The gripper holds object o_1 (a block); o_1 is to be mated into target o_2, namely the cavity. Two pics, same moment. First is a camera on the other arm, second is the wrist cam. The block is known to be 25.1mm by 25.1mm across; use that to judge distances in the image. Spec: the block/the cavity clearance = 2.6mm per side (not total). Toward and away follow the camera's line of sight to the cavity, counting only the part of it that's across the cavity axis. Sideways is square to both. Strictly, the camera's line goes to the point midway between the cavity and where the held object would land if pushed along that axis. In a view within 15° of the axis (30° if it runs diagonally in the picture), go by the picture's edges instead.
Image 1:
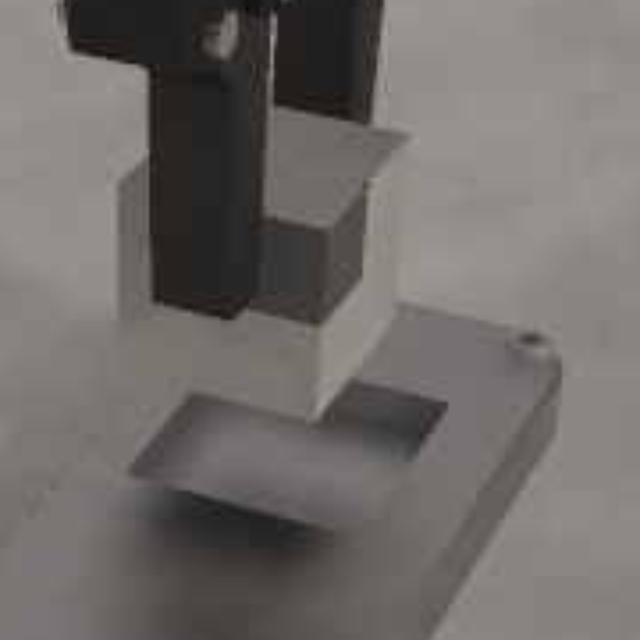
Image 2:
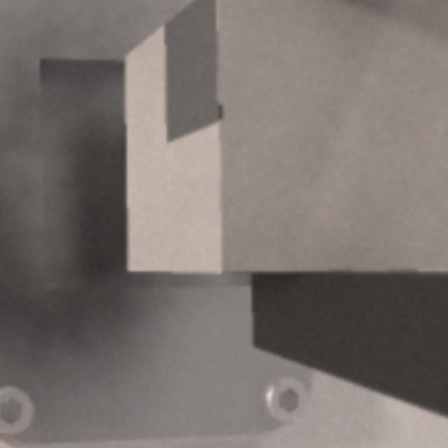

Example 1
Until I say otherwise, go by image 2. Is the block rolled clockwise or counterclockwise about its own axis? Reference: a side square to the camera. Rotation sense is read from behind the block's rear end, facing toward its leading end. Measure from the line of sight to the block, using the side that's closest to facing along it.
clockwise
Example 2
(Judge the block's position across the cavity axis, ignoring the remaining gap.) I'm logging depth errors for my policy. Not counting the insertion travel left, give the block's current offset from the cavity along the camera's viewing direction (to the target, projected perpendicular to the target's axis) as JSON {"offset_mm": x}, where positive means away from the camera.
{"offset_mm": 4.5}
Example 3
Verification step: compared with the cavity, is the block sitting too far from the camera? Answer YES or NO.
YES
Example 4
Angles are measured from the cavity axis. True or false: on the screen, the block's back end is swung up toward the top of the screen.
False
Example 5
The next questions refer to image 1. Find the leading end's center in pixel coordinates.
(257, 346)
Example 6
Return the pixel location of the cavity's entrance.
(290, 437)
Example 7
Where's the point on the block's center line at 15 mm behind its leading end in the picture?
(262, 233)
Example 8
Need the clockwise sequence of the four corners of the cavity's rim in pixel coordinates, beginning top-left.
(227, 347), (451, 403), (360, 538), (124, 473)
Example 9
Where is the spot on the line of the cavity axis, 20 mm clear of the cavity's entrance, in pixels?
(297, 295)
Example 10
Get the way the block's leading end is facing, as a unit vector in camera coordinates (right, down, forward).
[0.01, 0.76, 0.65]
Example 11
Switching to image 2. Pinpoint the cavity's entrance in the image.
(153, 173)
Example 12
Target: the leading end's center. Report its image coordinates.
(228, 164)
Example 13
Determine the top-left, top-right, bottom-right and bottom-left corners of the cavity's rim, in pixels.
(39, 58), (256, 64), (264, 285), (44, 289)
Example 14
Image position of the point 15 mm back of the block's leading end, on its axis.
(295, 145)
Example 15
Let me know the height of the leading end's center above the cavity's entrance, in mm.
11.4
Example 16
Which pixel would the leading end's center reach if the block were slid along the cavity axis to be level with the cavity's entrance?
(189, 178)
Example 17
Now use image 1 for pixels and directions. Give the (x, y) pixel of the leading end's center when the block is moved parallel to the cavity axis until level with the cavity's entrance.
(254, 425)
